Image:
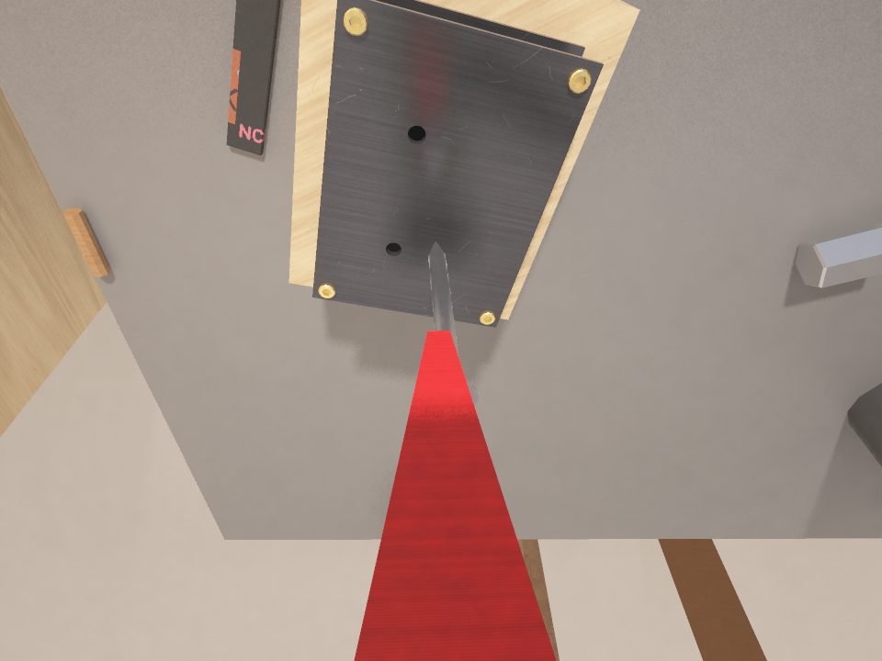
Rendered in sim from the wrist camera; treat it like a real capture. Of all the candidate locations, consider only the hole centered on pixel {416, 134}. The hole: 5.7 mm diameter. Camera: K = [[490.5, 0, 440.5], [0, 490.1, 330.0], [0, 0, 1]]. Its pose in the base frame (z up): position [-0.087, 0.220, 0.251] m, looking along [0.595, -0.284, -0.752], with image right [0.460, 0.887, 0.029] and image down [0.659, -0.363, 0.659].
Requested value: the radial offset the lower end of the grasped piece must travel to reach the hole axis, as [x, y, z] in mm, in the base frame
[-25.4, 7.3, 0.0]

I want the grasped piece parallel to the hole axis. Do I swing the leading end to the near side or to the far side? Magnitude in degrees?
2 degrees to the far side

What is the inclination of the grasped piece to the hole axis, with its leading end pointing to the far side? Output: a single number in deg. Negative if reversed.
-2

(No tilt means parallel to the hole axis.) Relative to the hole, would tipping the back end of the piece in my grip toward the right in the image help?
No

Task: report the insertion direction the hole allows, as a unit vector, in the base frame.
[0.00, 0.00, -1.00]

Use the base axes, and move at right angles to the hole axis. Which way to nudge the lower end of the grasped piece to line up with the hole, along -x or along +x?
-x

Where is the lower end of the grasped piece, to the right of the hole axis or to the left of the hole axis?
Right

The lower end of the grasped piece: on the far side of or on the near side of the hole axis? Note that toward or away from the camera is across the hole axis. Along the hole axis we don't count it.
Far side

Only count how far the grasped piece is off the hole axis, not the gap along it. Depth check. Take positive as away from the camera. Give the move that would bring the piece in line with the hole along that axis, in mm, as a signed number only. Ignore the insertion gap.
-25.8

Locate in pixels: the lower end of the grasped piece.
[435, 242]

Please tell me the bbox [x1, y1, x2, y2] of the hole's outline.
[407, 125, 426, 144]

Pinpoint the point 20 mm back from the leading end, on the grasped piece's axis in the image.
[439, 281]

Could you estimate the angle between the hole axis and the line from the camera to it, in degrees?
19

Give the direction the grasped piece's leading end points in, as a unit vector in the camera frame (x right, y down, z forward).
[-0.07, -0.68, 0.73]

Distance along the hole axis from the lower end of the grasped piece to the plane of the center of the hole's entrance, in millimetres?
21.6 mm

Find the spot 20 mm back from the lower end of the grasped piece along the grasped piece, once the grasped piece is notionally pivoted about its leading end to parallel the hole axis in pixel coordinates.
[437, 279]

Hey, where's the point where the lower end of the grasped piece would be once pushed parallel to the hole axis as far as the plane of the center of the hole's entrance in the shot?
[434, 210]
